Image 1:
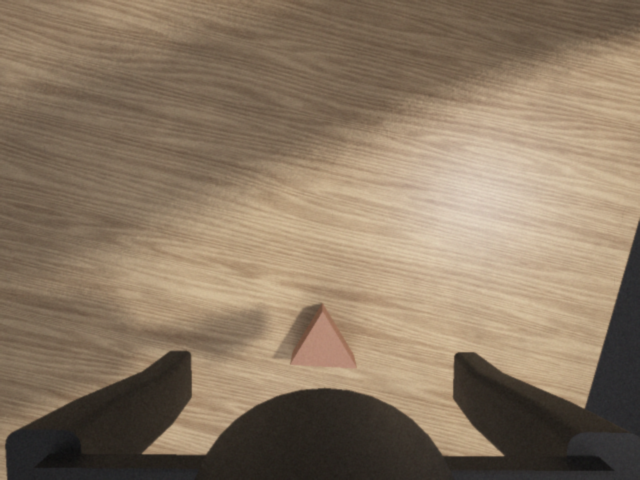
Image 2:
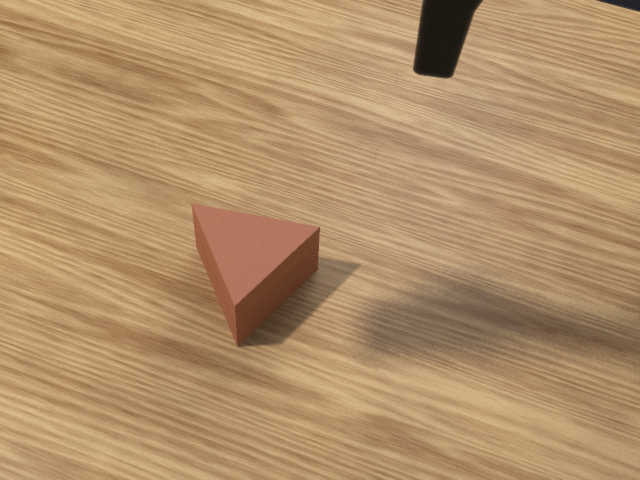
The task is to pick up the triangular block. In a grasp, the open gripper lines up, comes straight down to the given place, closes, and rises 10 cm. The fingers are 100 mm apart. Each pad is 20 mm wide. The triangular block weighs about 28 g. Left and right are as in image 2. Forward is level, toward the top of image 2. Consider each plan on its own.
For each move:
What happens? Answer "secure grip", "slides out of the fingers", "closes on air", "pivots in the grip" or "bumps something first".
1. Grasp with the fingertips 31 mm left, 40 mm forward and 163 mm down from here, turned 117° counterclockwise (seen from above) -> closes on air
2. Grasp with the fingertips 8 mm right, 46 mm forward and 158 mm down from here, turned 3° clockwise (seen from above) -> secure grip
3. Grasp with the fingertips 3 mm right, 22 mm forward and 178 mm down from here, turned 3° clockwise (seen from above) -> bumps something first
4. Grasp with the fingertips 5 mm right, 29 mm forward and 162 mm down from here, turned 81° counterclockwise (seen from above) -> secure grip
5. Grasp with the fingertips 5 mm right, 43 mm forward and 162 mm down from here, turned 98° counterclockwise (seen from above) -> secure grip
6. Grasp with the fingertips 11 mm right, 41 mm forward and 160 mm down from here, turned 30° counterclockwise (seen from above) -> secure grip
